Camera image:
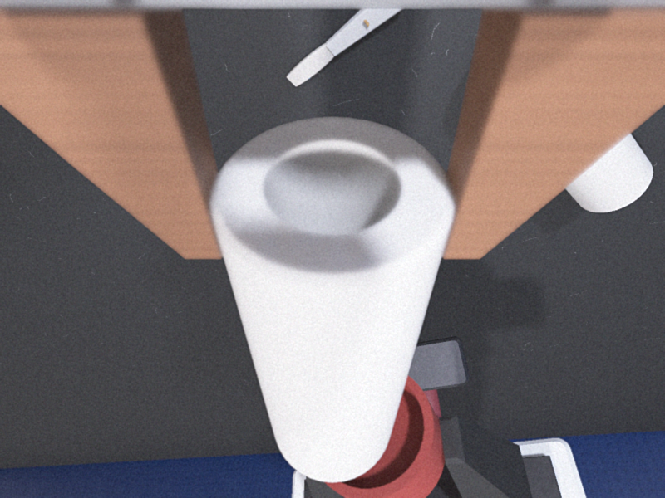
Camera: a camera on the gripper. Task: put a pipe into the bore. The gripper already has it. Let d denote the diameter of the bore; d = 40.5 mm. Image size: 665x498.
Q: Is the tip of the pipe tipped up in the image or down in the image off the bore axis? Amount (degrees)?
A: 0°
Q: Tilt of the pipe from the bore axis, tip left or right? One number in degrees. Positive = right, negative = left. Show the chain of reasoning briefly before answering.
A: Tip at (332,418)
50 mm back along its center line: (332,343)
If it were straight, that would be at (262,350)
The difference has a component of 65.9 px right
At about 3.79 px/mm, that's 65.9 / 3.79 = 17.4 mm
Its rear end leans asin(17.4 / 50) = 20° that way, so its tip points left
Final answer: -20
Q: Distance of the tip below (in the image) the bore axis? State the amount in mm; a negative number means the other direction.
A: 2.7
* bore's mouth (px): (367,426)
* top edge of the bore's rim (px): (364,373)
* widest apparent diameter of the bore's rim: 118 px
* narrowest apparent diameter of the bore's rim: 107 px
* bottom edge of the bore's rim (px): (370,488)
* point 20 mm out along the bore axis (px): (349,406)
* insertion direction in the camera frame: [0.35, 0.60, 0.72]
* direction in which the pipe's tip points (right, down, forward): [0.00, 0.64, 0.77]
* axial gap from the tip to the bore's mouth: 18.9 mm
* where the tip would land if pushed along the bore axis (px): (350,436)
